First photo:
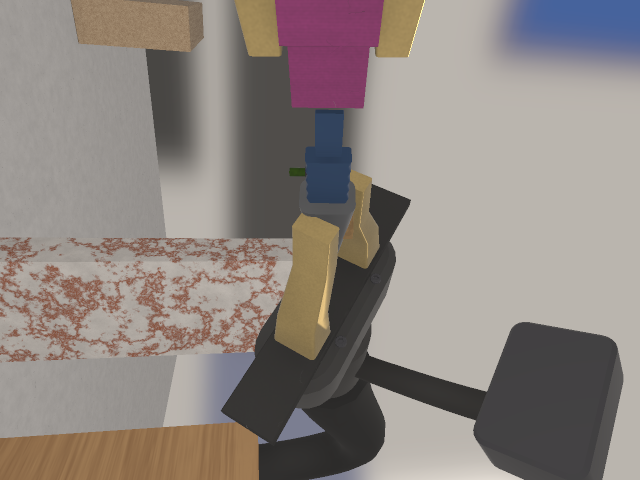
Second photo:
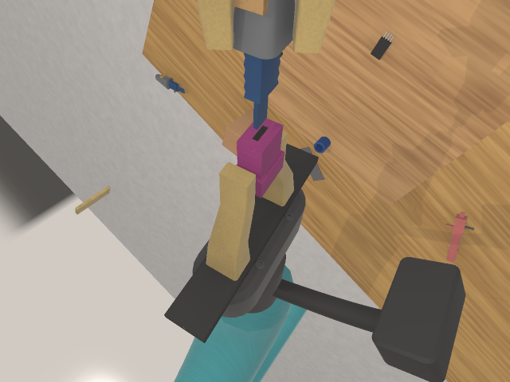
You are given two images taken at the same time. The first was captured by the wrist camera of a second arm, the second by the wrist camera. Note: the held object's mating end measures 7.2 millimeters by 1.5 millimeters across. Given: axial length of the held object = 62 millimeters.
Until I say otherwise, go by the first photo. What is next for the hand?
It's lined up and straight, so slide it straight in.
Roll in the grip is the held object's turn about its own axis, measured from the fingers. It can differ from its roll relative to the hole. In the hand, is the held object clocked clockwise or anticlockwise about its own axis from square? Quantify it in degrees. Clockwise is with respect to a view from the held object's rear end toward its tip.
Clockwise, 28°
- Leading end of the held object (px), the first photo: [329, 111]
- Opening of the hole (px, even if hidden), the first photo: [327, 93]
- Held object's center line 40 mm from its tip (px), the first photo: [327, 210]
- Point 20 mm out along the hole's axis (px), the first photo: [326, 154]
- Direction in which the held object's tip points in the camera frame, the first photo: [0.00, -0.56, -0.83]
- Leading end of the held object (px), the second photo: [260, 123]
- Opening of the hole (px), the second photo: [260, 133]
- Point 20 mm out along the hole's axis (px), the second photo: [262, 89]
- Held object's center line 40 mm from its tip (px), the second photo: [264, 11]
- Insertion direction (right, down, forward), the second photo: [-0.01, 0.57, 0.82]
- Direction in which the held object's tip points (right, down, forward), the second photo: [-0.02, 0.57, 0.82]
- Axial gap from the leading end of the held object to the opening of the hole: 5.5 mm
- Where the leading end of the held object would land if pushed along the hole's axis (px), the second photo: [259, 133]
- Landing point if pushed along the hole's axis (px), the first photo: [329, 93]
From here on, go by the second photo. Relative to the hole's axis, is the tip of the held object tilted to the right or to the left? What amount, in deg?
0°
